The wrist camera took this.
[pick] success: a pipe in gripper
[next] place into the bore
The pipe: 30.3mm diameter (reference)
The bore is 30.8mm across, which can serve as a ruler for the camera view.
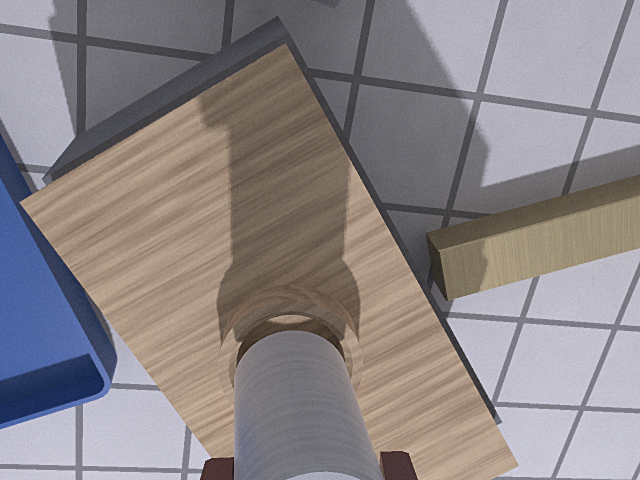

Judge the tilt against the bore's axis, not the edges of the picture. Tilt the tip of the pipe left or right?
Right
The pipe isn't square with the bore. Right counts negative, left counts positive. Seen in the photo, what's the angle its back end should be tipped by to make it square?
4°
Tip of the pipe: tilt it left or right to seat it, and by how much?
Right by 4°
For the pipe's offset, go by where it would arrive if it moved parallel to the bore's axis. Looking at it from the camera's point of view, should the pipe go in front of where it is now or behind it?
behind
